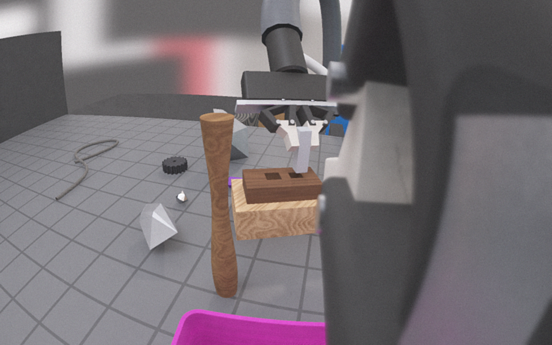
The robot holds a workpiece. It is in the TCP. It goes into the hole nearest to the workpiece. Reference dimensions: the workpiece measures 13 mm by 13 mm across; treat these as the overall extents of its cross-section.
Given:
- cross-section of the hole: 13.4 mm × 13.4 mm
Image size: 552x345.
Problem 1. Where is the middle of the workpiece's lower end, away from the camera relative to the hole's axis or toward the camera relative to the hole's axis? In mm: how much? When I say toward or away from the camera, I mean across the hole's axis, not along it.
Unclear from this view: probably between 1 mm away and 12 mm away. I'd look again from closer, or from another side.
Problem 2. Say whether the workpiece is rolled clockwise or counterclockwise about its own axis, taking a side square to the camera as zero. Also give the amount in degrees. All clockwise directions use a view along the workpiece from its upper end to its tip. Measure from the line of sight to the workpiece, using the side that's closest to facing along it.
Hard to tell from this view: somewhere between 11° counterclockwise and 51° counterclockwise. I'd look again from closer, or from another side.
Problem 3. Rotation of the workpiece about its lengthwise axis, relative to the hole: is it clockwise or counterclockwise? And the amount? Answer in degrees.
Hard to tell from this view: probably between 27° clockwise and 13° counterclockwise. A closer look or another angle would help.
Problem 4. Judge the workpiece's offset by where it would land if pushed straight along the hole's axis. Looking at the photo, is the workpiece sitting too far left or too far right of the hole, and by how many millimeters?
Too far right, 4 mm
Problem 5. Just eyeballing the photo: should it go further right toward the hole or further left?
It should go further left.
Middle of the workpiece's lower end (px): (299, 170)
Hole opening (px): (295, 175)
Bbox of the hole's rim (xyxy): [288, 172, 303, 178]
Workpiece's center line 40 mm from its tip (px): (303, 136)
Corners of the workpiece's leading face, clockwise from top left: (293, 168), (302, 167), (306, 172), (296, 173)
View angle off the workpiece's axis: 63°
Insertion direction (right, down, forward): [-0.06, 0.89, 0.44]
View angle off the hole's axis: 63°
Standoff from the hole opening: 4 mm
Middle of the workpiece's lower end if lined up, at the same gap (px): (295, 171)
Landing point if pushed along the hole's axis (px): (299, 174)
